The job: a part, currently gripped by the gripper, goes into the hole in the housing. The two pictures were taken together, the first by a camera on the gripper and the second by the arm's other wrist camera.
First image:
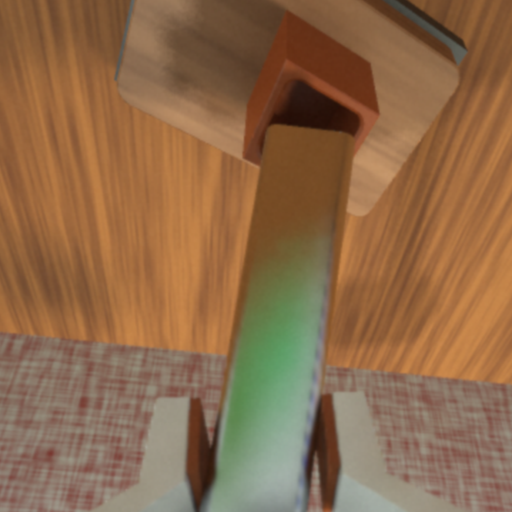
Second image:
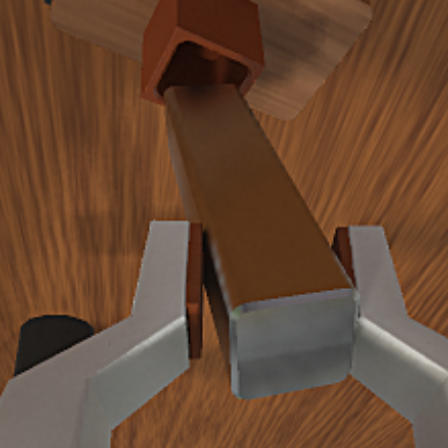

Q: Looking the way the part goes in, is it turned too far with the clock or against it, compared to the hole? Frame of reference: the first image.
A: Against it
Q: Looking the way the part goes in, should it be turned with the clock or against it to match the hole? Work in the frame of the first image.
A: With it
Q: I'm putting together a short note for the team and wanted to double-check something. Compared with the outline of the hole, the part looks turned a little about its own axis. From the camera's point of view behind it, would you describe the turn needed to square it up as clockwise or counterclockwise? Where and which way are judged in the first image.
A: Clockwise
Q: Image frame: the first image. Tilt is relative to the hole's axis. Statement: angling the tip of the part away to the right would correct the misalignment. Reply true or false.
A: false
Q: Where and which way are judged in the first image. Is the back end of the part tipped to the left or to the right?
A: left
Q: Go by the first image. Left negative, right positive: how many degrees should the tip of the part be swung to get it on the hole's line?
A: -9°
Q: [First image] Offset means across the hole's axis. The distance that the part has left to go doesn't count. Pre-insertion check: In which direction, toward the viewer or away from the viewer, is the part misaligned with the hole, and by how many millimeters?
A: Toward the viewer, 2 mm
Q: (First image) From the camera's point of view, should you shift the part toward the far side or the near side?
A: The far side
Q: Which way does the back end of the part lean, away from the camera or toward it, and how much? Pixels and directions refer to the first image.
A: Away from the camera, 20 degrees.
